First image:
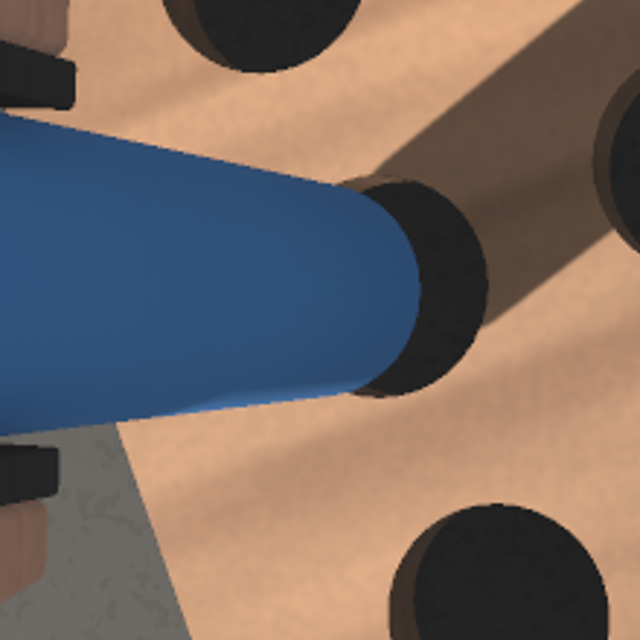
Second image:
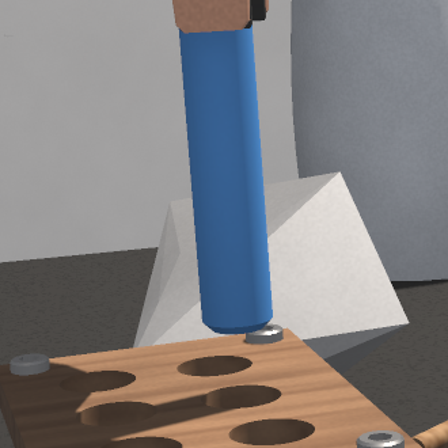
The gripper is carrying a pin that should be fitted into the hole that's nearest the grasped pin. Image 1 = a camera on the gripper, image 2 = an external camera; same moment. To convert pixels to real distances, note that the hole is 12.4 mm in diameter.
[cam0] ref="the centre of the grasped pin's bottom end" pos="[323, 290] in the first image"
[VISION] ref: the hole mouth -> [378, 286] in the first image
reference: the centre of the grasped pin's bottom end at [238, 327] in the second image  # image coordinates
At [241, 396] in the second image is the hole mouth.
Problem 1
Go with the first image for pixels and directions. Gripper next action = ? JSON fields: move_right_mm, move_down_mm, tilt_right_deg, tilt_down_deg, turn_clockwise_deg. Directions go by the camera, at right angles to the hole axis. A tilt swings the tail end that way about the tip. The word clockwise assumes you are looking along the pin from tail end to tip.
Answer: {"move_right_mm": 0.3, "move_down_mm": -0.4, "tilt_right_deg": 0, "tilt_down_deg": 0, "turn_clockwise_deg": 0}
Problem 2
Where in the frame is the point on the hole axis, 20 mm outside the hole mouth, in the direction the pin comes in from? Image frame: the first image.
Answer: [277, 280]
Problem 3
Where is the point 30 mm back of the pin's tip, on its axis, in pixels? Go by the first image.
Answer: [121, 281]
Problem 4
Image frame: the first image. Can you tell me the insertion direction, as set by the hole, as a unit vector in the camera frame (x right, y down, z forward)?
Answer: [0.23, -0.01, 0.97]
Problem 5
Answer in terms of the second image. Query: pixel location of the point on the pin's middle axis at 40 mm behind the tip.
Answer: [218, 64]
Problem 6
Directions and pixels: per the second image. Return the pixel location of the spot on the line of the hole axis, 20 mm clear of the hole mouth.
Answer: [231, 268]
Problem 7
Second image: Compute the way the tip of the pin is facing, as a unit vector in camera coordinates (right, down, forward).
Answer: [0.07, 0.98, 0.21]
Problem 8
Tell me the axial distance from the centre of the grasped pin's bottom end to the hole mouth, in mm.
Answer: 10.7 mm
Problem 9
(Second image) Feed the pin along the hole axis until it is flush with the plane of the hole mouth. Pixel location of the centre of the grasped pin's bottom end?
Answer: [243, 395]
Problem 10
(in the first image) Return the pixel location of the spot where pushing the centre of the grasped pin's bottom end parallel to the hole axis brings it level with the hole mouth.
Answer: [373, 293]
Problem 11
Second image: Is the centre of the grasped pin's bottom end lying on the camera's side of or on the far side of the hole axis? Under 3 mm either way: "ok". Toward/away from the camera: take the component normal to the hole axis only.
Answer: ok
